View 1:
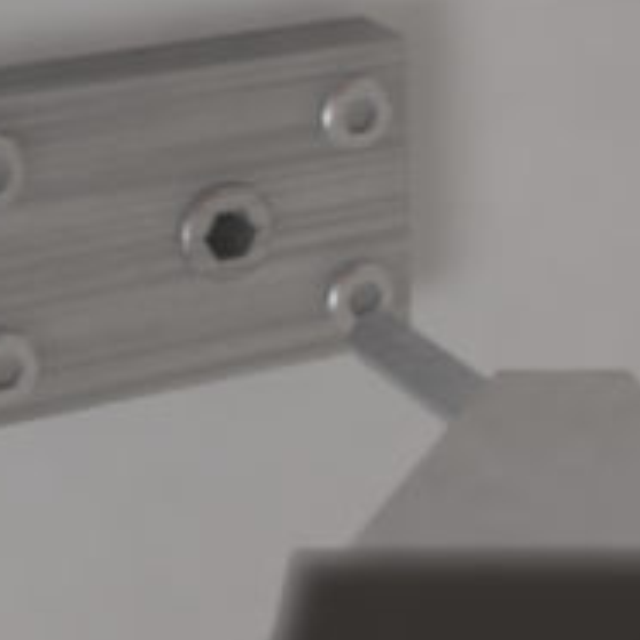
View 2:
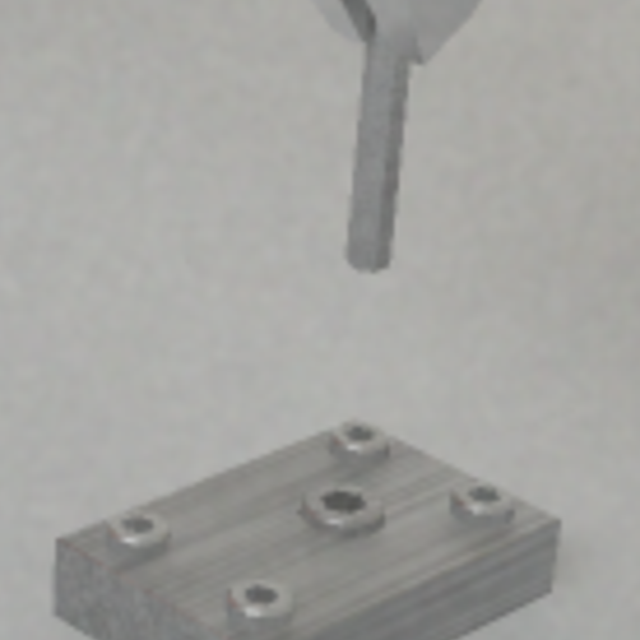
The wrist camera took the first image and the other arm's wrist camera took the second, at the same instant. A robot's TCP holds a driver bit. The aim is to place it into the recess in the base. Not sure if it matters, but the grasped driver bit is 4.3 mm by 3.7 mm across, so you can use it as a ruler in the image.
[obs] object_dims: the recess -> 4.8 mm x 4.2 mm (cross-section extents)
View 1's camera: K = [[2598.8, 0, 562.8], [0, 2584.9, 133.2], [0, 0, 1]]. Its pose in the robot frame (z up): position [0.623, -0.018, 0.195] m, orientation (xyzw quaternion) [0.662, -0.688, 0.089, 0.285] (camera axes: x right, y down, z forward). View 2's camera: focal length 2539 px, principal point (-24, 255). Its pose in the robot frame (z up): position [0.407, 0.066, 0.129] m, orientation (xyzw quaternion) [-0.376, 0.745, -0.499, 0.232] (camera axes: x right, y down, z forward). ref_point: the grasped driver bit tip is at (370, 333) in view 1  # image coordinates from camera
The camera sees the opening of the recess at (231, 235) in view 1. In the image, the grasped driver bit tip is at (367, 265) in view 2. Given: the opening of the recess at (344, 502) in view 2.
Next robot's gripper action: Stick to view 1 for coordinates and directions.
It's lined up and straight, so push it straight in.
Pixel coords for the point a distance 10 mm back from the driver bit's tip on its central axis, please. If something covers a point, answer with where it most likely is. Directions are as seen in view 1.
(434, 379)
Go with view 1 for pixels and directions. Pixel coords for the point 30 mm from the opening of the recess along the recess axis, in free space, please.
(400, 355)
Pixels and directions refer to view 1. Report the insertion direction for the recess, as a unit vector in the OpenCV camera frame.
[-0.51, -0.25, 0.82]
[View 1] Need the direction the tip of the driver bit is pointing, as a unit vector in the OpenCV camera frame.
[-0.51, -0.25, 0.82]
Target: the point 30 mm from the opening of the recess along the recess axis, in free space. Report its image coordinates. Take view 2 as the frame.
(372, 217)
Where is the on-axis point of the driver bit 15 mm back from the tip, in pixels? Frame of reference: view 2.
(382, 114)
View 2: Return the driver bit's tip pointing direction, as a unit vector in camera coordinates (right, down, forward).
[-0.03, 0.92, 0.39]
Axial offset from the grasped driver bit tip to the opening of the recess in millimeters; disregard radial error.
25.2 mm
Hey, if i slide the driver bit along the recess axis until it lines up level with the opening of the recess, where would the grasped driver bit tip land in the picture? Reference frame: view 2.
(344, 502)
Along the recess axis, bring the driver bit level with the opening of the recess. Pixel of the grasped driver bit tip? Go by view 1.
(231, 235)
